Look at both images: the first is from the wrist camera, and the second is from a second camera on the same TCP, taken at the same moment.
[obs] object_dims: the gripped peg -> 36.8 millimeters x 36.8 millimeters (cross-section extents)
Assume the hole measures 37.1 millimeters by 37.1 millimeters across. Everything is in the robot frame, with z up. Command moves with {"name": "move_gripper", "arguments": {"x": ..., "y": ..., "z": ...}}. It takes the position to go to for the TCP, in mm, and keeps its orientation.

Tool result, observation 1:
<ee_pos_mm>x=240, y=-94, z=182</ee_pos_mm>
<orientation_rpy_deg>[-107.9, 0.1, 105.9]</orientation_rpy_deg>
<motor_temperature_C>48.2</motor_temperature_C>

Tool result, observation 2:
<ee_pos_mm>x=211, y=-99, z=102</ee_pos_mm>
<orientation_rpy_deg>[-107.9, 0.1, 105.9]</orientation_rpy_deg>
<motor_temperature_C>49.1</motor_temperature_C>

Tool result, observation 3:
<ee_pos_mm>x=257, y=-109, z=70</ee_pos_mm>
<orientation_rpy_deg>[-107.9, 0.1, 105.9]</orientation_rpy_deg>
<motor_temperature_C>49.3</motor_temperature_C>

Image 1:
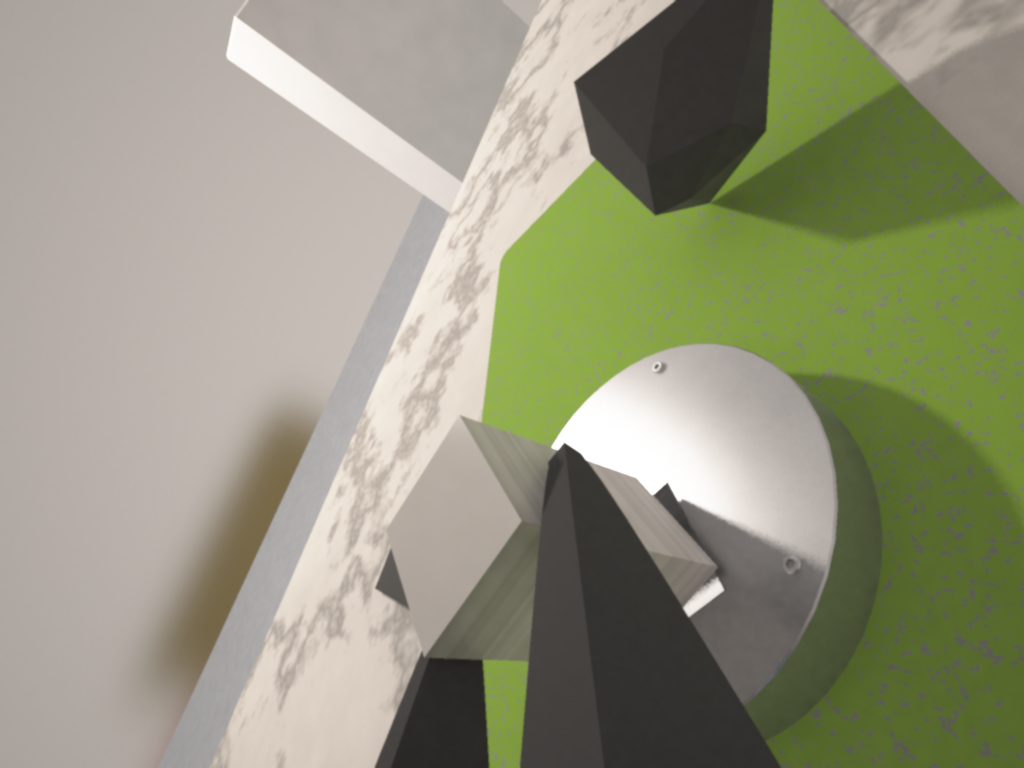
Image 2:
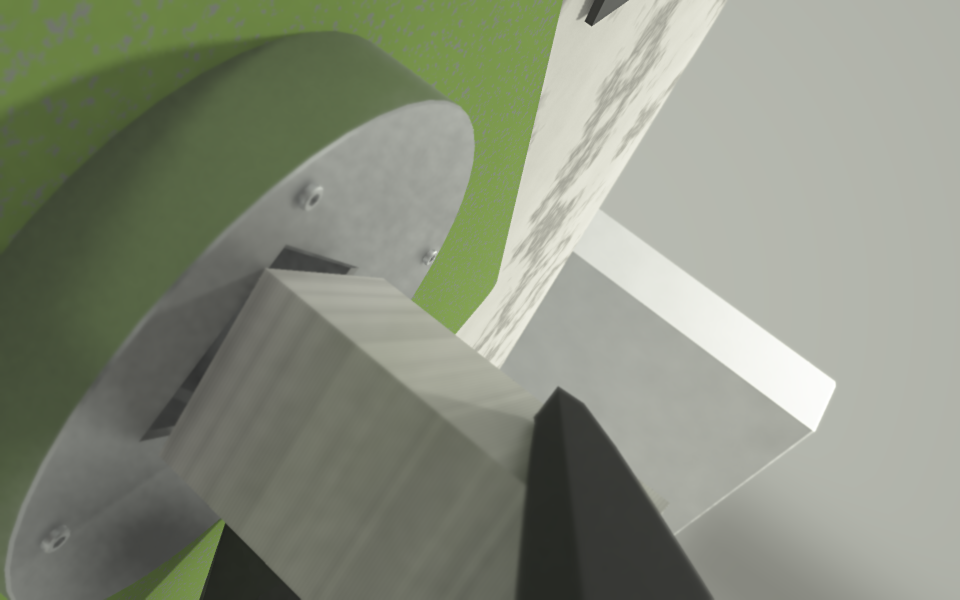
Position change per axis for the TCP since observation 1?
x=17, y=-15, z=-112
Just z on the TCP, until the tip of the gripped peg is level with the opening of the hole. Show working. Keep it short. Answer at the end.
Now at x=257, y=-109, z=70
Move by x=0, y=0, z=-4
x: 257 + 0 = 257
y: -109 + 0 = -109
z: 70 - 4 = 66
=> {"name": "move_gripper", "arguments": {"x": 257, "y": -109, "z": 66}}
